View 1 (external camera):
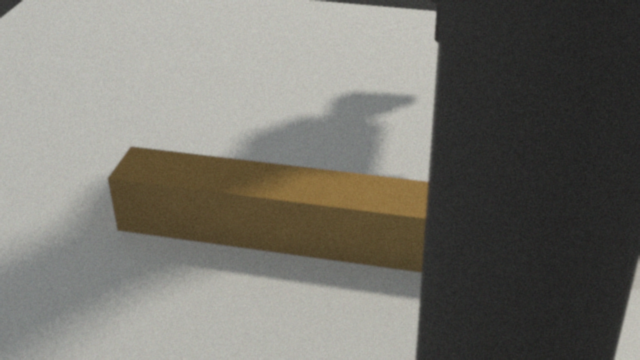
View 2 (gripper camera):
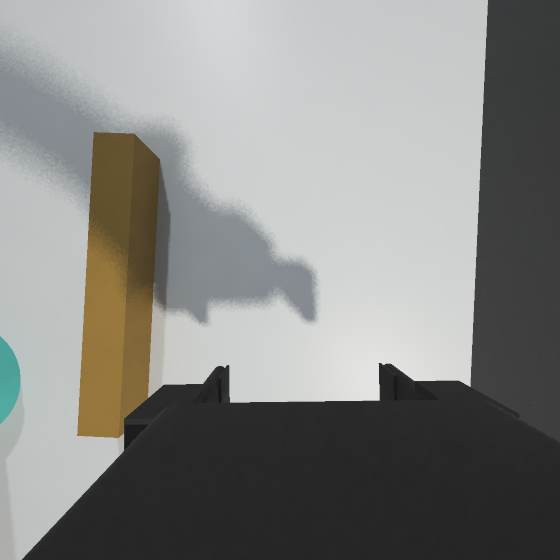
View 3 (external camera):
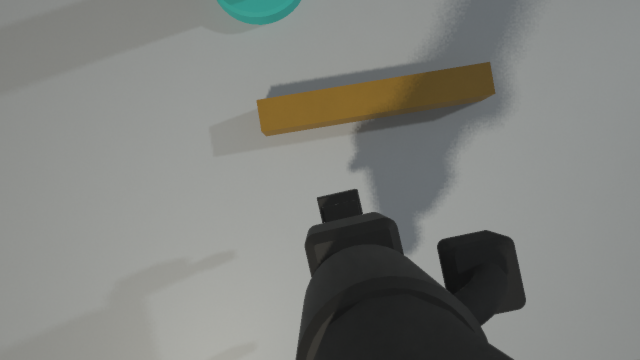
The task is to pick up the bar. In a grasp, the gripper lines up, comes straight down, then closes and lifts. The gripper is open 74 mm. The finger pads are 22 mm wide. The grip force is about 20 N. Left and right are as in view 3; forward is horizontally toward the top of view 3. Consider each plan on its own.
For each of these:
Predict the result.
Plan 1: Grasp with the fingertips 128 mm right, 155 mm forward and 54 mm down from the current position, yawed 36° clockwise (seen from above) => A finger catches its edge, and pushes it aside.
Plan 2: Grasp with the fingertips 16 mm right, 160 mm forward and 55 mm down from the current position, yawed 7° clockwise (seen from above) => A finger hits the bar on the way in.
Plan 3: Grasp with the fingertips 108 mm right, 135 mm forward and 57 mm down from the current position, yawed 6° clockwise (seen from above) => It's held firmly, and lifts cleanly.
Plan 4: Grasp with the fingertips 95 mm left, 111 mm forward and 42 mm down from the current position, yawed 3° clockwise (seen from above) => The fingers miss it, and close on air.
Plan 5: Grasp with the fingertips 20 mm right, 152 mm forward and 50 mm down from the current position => It's held firmly, and lifts cleanly.
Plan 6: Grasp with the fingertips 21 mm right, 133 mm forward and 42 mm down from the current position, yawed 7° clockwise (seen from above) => It's held firmly, and lifts cleanly.
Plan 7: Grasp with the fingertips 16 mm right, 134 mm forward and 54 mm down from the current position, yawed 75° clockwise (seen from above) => A finger hits the bar on the way in.
